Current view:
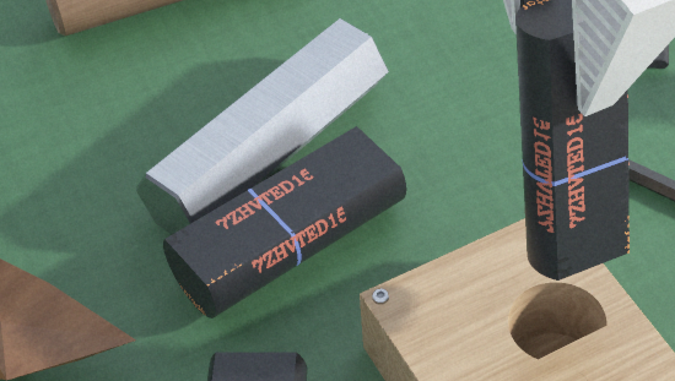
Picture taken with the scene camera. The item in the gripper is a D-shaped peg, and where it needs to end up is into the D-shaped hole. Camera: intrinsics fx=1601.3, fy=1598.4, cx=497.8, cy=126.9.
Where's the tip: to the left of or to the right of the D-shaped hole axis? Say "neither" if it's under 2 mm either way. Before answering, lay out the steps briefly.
Tip at (578, 252), D-shaped hole at (557, 321)
Gap along the axis ≈ 35.1 mm
Pushed straight in, it lands at (572, 314)
Its miss has a component of 14.3 px right
Scale that way ≈ 2.9 px/mm
Offset = 14.3 / 2.9 = 4.9 mm
Answer: right
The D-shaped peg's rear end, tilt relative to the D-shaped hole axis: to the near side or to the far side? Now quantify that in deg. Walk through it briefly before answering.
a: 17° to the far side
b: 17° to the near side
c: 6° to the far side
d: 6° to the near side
If it were straight, the D-shaped peg would be seen about 38° from end-on
It's seen about 55° from end-on
Its rear end leans 55 - 38 = 17° to the far side, so its tip points to the near side
Answer: a
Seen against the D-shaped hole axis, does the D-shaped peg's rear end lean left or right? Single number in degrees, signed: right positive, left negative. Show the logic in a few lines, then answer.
Tip at (578, 252)
50 mm back along its center line: (574, 122)
If it were straight, that would be at (587, 152)
The difference has a component of 15.7 px left
At about 3.22 px/mm, that's 15.7 / 3.22 = 4.9 mm
Its rear end leans asin(4.9 / 50) = 6° that way, so its tip points right
Answer: -6
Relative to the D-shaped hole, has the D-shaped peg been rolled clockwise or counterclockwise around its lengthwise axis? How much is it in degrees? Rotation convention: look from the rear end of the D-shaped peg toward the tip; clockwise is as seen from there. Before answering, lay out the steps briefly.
Across its tip, its midline runs from (534, 269) to (620, 236)
Matched to the D-shaped hole, that would run from (534, 269) to (620, 236)
So it's rolled about 0°
Answer: 0°
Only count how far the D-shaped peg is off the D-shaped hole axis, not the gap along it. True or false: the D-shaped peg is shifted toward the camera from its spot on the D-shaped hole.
False
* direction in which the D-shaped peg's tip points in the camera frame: [0.05, 0.86, 0.51]
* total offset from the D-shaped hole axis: 6.1 mm
